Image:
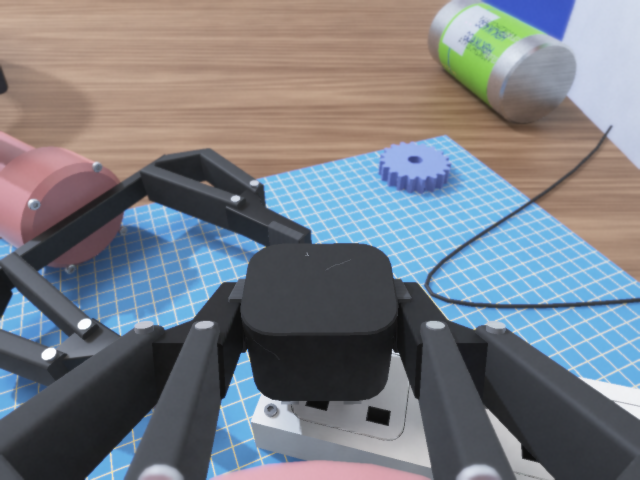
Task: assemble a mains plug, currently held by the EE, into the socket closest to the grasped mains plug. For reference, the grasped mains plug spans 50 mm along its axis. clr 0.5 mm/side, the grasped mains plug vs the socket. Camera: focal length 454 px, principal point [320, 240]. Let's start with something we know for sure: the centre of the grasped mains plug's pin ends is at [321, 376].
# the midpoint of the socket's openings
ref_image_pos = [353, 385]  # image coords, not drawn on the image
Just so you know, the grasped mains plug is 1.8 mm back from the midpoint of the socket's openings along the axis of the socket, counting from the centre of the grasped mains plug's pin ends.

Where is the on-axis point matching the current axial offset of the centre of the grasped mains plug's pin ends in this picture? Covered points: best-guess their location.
[353, 382]
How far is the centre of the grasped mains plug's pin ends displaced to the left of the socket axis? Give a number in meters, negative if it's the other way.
0.0120
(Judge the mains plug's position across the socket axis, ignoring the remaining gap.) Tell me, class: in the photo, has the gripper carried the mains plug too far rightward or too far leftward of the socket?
It has carried it too far leftward.
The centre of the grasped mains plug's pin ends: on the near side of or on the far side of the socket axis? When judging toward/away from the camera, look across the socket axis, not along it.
Far side
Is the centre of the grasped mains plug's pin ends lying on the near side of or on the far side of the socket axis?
Far side
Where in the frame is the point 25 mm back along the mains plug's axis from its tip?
[320, 335]
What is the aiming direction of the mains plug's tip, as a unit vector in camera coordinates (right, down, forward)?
[0.01, 0.75, 0.66]
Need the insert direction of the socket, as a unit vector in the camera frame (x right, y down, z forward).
[0.00, 0.75, 0.66]
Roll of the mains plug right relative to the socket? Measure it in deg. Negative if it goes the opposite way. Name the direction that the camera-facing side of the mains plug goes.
14.6
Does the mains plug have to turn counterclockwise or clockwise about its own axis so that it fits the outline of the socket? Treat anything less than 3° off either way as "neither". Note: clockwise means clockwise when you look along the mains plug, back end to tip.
Clockwise
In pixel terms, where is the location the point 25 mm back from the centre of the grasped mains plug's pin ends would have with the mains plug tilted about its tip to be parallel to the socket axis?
[321, 335]
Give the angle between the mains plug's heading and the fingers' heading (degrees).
62.8
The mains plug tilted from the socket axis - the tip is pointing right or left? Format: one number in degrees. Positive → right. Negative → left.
0.7
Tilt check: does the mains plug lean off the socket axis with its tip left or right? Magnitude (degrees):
0.7° right
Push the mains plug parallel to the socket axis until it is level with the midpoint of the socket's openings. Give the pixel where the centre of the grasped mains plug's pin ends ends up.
[321, 379]
